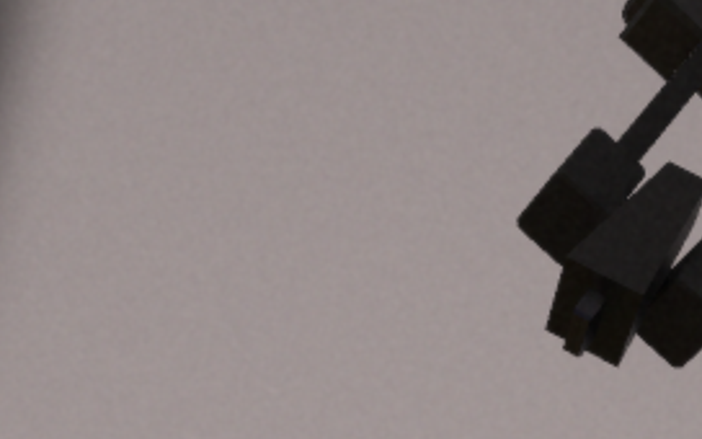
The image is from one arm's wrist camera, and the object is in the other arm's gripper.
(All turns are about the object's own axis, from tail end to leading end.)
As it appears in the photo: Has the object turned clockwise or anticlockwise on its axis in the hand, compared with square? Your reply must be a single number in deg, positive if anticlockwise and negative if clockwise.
19.4
